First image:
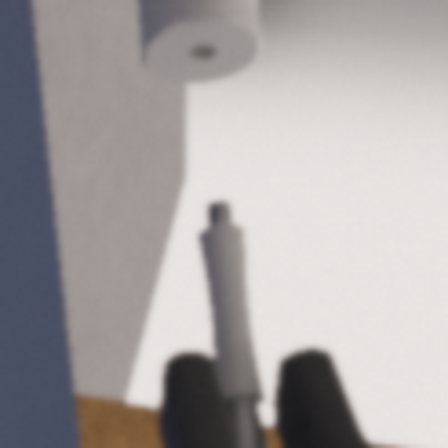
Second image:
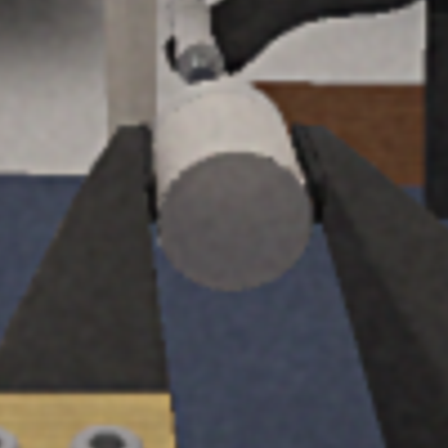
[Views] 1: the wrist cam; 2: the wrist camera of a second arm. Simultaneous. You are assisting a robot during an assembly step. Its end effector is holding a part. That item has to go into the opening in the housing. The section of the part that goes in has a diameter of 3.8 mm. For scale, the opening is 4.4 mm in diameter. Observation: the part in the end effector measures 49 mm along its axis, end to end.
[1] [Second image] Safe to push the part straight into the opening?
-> Yes. It's lined up and straight, so slide it straight in.
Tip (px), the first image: (218, 204)
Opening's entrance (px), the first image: (201, 53)
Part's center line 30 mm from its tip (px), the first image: (239, 399)
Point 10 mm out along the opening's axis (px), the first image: (207, 109)
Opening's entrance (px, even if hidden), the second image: (217, 143)
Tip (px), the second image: (202, 75)
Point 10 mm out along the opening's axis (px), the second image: (210, 115)
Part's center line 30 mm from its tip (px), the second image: (189, 15)
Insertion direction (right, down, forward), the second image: [0.00, 0.38, -0.92]
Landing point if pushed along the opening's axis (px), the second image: (217, 142)
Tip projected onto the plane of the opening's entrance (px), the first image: (201, 53)
